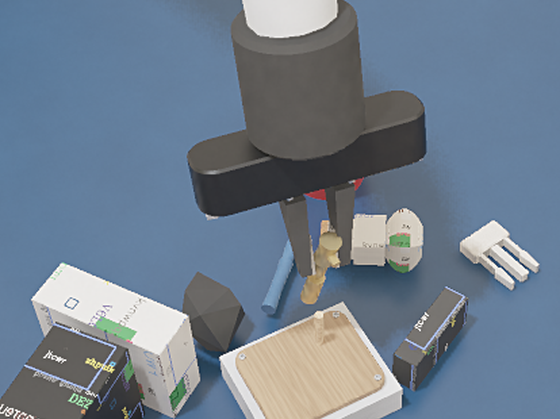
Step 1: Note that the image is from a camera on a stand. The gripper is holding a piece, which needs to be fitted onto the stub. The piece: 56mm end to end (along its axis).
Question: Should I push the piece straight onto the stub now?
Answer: No. Tilt the piece's back end 14° to the left and 3° further from the camera, pivoting on its leading end. Shift the piece 5 mm to the right and 9 mm nearer to the camera. Then guide it straight on.
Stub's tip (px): [318, 314]
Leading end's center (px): [308, 297]
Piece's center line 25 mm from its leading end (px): [318, 273]
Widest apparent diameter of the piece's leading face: 17 px
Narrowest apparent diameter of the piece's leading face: 14 px
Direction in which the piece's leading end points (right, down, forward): [-0.24, 0.59, 0.77]
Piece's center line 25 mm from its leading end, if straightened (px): [307, 270]
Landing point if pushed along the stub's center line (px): [308, 302]
